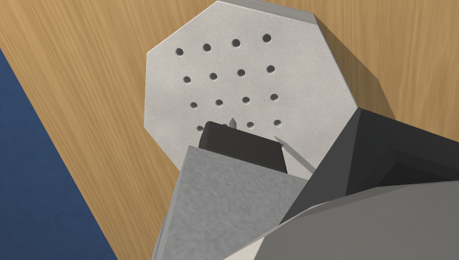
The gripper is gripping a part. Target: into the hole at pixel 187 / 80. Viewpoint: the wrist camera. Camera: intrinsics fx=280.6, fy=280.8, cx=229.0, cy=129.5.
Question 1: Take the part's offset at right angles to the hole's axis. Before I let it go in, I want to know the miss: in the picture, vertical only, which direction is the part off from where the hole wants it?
Down
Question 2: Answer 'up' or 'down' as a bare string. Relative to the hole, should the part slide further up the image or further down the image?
up
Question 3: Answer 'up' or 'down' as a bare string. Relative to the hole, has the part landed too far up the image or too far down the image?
down
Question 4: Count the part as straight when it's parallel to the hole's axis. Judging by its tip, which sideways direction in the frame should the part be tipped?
Right
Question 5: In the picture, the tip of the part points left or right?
left
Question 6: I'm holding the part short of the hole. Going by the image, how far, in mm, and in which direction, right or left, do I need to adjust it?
26.5 mm, left
